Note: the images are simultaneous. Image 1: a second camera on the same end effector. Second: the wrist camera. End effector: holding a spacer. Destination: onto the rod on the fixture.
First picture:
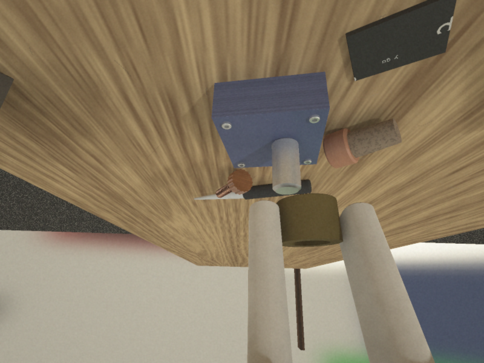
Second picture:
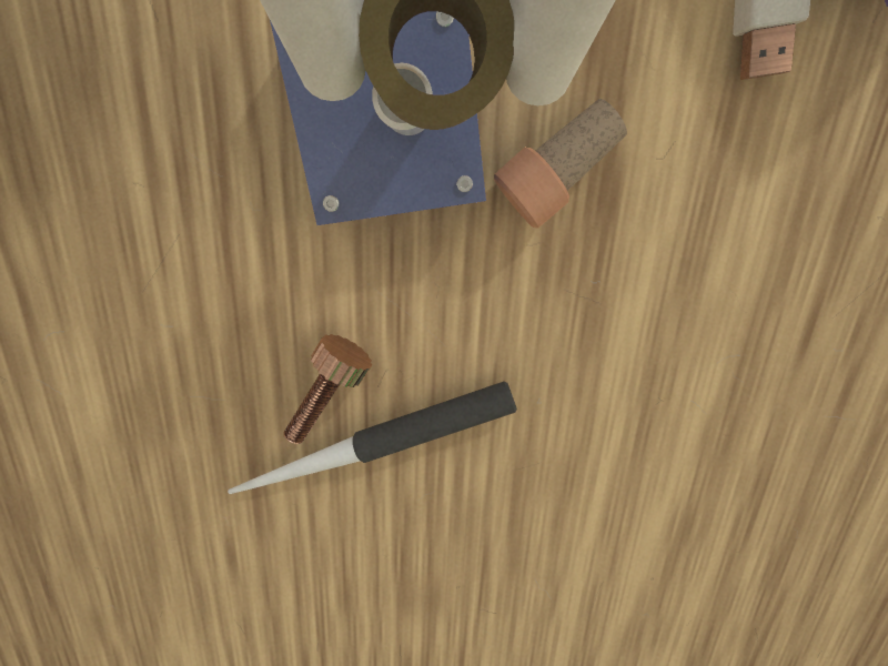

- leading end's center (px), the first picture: (305, 202)
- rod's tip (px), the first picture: (286, 190)
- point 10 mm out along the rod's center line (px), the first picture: (287, 211)
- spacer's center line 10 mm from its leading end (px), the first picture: (308, 225)
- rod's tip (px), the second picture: (402, 96)
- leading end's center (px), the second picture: (433, 59)
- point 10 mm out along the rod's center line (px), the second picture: (398, 89)
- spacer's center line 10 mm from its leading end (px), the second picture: (436, 49)
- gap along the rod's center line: 7 mm
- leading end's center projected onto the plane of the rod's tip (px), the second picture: (433, 66)
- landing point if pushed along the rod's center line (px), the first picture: (304, 186)
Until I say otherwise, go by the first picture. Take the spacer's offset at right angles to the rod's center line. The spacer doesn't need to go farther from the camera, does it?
Yes, it does.
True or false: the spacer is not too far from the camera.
True
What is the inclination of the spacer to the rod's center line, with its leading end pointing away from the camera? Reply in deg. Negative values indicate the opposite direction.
-1
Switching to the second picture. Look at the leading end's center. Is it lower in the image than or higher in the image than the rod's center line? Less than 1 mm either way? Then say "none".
higher
